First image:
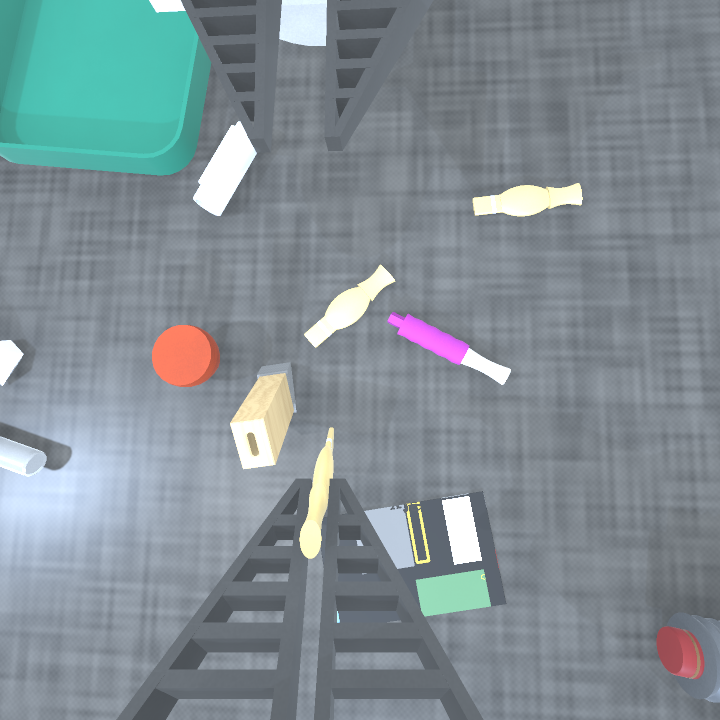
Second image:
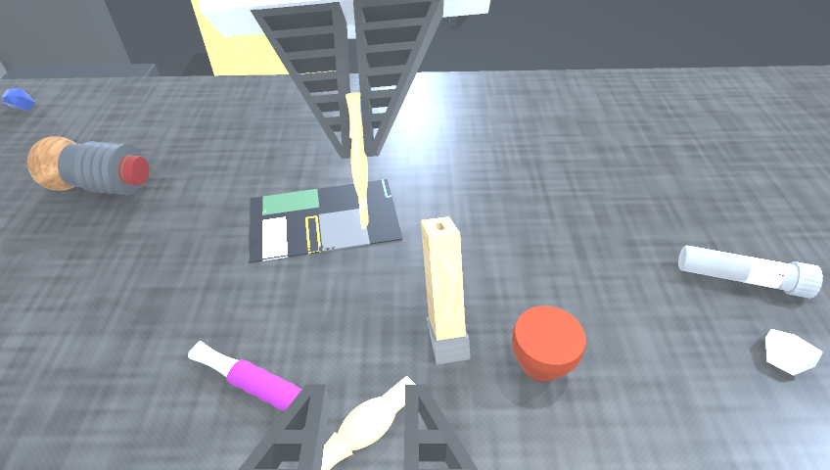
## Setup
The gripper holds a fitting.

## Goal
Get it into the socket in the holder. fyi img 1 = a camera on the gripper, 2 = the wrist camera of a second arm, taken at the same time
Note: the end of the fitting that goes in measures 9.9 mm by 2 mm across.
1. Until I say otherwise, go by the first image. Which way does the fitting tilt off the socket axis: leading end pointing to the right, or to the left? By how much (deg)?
right, 2 degrees
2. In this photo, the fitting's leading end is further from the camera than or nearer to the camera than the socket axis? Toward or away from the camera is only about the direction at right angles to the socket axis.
nearer
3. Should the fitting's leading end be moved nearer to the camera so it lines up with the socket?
no
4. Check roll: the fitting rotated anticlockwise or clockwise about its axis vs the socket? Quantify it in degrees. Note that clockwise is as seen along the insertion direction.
clockwise, 12 degrees
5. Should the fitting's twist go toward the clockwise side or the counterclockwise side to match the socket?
counterclockwise
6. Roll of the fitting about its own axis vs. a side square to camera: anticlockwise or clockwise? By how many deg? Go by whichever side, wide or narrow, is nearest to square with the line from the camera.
anticlockwise, 8 degrees
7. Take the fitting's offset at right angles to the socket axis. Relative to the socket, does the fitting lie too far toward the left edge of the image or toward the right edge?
It lies too far toward the right edge.
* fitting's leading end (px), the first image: [331, 438]
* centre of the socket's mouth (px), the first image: [252, 444]
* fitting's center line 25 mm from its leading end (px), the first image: [323, 474]
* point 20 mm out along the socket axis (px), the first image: [239, 473]
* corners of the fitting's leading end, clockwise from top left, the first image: [329, 427], [334, 427], [333, 448], [328, 448]
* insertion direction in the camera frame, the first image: [0.00, -0.32, 0.95]
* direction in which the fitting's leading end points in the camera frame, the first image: [0.03, -0.30, 0.95]
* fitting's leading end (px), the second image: [365, 225]
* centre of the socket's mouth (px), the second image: [439, 225]
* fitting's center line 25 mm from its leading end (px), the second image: [359, 169]
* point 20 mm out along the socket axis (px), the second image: [436, 181]
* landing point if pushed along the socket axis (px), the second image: [366, 235]
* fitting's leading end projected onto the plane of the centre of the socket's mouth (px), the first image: [332, 432]
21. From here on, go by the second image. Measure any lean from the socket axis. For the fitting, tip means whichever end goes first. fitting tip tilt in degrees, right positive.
-2
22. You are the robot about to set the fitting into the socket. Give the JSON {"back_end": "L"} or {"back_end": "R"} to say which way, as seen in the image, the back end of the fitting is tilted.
{"back_end": "R"}
